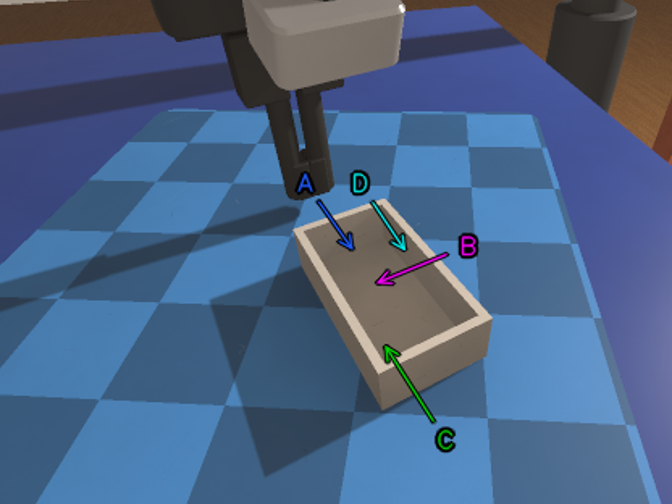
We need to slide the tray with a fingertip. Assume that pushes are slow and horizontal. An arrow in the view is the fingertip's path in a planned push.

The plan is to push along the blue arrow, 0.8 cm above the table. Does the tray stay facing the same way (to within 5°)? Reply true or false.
true

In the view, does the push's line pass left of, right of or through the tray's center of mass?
Through it

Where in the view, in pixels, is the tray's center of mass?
(384, 293)

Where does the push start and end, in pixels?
From (318, 201) to (351, 248)
